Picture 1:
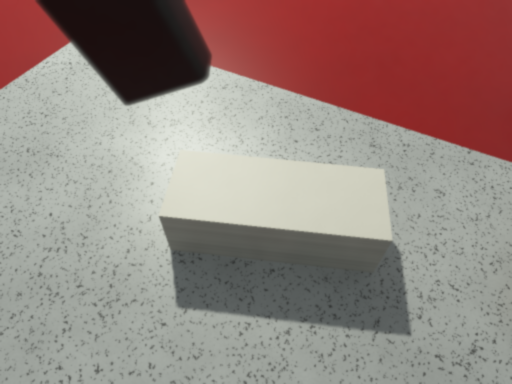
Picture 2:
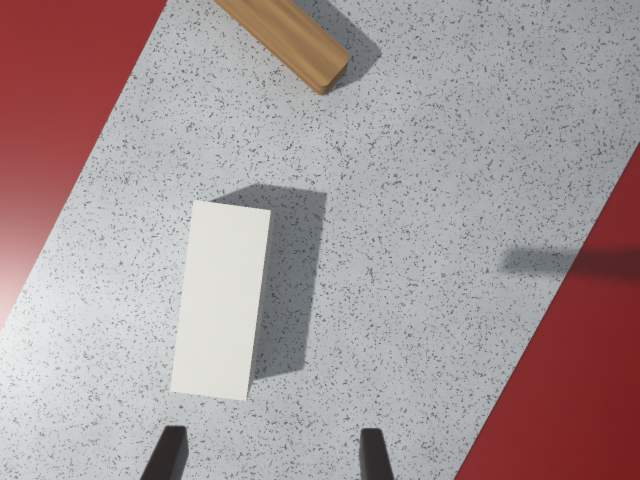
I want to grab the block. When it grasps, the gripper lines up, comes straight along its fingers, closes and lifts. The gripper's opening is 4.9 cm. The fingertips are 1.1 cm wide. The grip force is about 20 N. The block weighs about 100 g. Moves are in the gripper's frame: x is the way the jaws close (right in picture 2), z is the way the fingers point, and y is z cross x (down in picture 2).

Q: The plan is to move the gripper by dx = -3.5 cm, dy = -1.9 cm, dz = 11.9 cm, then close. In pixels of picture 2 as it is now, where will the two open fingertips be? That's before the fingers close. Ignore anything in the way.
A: [174, 226] and [272, 228]

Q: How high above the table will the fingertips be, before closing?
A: 3.0 cm

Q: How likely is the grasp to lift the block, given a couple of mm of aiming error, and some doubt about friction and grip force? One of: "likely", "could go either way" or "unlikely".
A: could go either way

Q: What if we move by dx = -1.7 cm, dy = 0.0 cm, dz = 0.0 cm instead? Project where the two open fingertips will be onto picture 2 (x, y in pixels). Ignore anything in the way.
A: [129, 440] and [301, 442]

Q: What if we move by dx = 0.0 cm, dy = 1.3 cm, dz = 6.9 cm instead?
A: [230, 340] and [344, 341]
